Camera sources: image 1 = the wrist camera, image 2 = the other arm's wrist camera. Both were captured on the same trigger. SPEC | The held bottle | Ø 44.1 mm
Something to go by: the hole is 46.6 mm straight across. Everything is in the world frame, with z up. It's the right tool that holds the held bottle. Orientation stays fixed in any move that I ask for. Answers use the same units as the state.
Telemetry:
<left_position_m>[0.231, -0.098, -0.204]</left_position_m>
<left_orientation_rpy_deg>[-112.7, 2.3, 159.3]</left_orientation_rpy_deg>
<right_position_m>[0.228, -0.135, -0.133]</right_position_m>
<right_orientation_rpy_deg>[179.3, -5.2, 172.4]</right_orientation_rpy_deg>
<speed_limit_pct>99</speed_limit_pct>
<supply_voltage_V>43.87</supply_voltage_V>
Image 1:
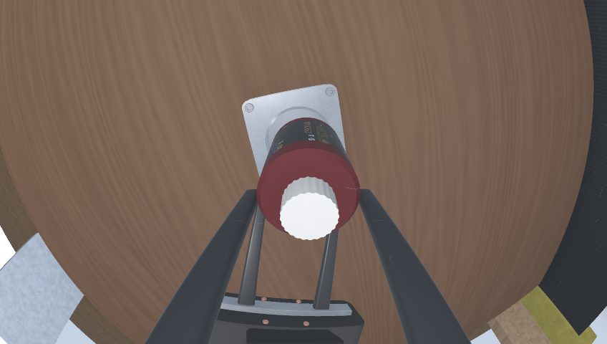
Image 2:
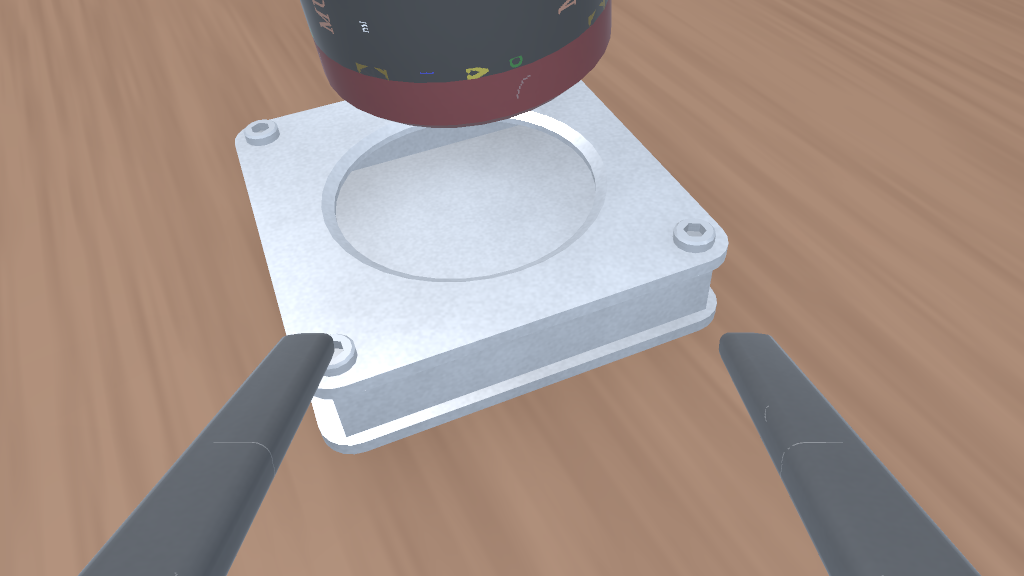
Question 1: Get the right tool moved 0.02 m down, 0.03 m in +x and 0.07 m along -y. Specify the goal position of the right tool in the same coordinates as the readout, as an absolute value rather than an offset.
[0.258, -0.205, -0.153]

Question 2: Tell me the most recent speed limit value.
99%
